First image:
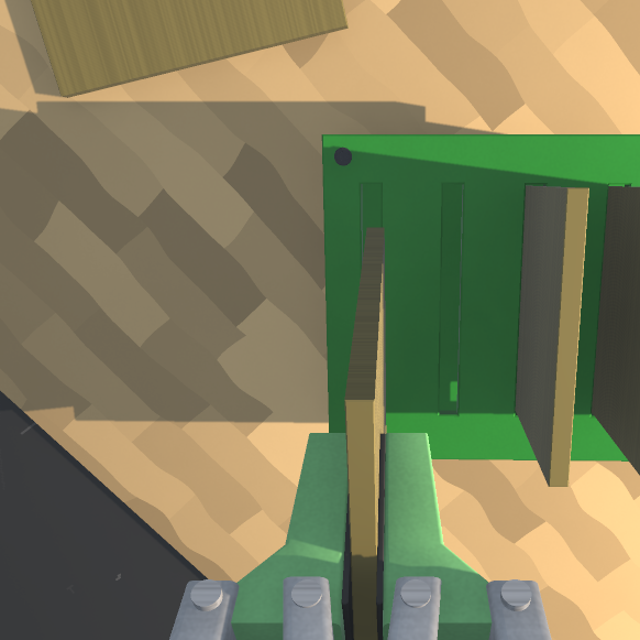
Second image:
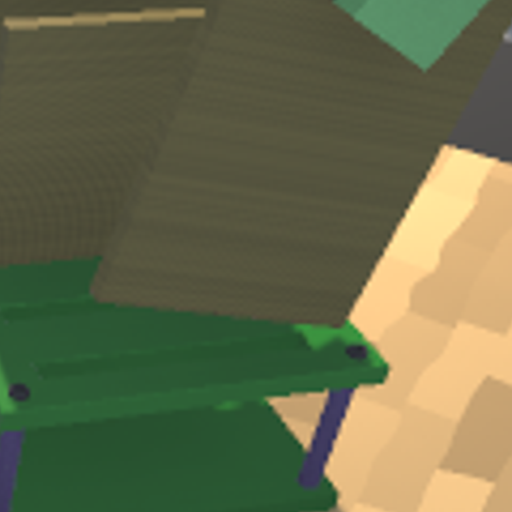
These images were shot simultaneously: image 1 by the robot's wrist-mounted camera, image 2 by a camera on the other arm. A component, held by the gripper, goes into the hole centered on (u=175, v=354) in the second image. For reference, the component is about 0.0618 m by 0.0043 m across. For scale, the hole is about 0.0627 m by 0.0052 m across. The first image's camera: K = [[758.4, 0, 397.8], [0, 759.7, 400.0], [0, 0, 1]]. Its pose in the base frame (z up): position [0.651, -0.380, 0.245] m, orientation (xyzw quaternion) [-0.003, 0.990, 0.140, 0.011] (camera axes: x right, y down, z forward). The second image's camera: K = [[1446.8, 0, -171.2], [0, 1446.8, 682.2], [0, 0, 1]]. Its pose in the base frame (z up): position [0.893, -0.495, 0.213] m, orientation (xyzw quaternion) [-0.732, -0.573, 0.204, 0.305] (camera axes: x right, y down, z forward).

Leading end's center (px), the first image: (377, 342)
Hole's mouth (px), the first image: (371, 304)
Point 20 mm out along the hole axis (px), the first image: (367, 316)
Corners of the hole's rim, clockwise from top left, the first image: (360, 183), (380, 184), (381, 414), (363, 414)
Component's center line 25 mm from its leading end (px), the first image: (374, 386)
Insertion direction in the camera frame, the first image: [0.02, -0.28, 0.96]
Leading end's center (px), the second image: (219, 310)
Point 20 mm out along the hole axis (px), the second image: (197, 270)
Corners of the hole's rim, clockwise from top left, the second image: (33, 363), (301, 332), (313, 345), (41, 377)
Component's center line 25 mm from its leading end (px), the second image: (273, 200)
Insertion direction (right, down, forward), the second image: [-0.05, 0.68, 0.73]
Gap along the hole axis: 8.4 mm
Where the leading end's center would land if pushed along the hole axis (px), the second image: (209, 345)
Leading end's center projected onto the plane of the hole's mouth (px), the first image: (378, 336)
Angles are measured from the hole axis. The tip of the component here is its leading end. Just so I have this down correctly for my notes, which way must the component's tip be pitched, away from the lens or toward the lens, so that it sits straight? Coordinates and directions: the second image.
Away
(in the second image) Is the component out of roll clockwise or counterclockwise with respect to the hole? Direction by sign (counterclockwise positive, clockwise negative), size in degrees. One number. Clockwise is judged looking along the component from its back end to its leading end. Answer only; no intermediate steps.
0
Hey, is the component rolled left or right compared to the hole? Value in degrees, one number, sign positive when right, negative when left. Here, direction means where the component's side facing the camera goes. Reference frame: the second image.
0
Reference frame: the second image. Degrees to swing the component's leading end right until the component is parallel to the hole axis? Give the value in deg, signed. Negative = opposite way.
10
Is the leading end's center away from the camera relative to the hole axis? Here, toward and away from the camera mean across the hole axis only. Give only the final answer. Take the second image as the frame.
Yes
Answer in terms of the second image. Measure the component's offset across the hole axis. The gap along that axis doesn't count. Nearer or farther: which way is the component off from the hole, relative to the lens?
Farther
